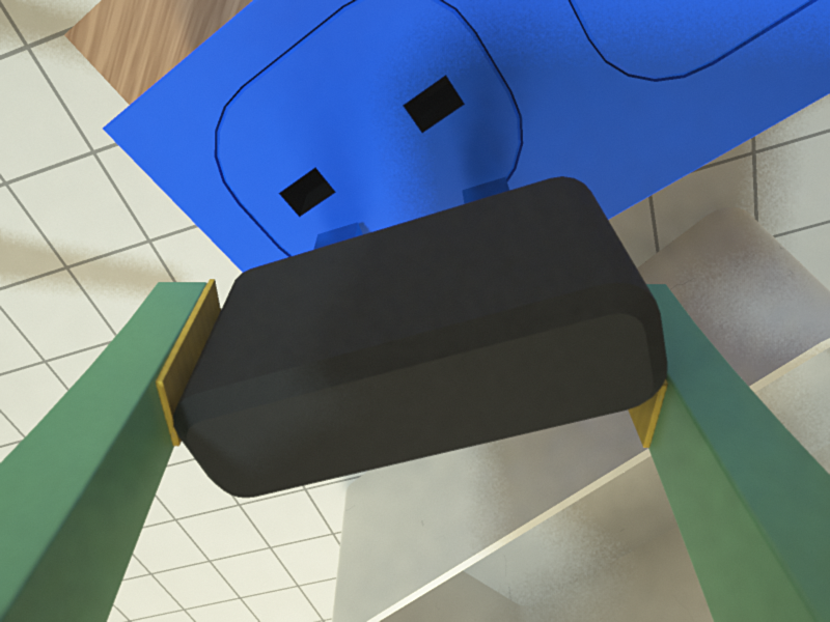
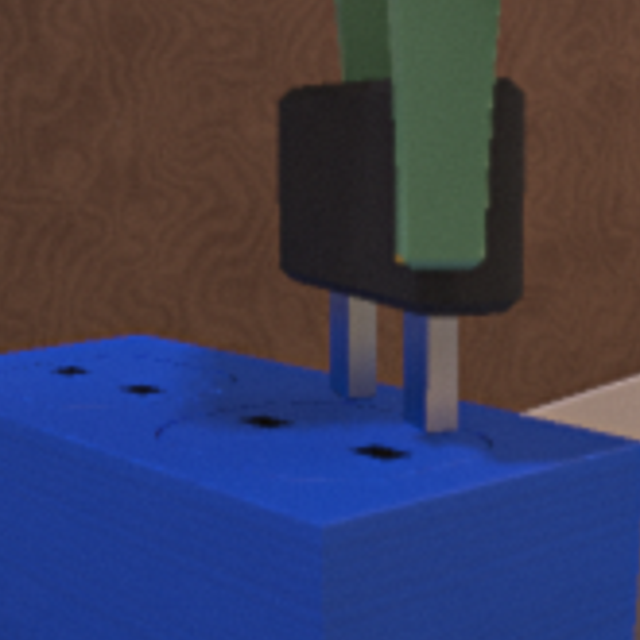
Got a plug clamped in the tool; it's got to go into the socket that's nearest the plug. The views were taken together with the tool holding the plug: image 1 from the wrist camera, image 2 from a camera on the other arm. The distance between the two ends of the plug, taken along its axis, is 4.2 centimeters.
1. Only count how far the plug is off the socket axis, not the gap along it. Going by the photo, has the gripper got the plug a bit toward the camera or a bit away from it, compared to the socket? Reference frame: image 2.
A bit away from the camera, 7 mm.
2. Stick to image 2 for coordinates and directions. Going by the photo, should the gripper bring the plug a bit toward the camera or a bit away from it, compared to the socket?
A bit toward the camera, 7 mm.
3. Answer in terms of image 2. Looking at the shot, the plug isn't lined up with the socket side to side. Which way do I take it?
Left
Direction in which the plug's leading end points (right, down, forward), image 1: [0.00, -0.55, 0.84]
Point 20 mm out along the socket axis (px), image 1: [357, 210]
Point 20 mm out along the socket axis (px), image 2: [319, 275]
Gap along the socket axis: 2 mm
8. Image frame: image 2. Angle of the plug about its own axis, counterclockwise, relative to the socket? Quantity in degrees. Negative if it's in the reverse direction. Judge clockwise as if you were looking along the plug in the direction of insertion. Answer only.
-16.5
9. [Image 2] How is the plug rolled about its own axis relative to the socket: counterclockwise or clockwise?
Clockwise
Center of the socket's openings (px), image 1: [368, 150]
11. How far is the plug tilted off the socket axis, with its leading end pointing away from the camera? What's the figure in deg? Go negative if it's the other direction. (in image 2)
0.2
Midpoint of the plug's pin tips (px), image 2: [389, 411]
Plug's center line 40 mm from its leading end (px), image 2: [389, 98]
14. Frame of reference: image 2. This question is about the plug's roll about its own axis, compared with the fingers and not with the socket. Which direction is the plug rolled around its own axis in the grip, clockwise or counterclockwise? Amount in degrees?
Counterclockwise, 18.6°
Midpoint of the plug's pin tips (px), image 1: [413, 217]
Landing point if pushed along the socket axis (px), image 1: [413, 212]
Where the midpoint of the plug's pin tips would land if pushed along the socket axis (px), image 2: [389, 423]
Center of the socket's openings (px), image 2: [320, 436]
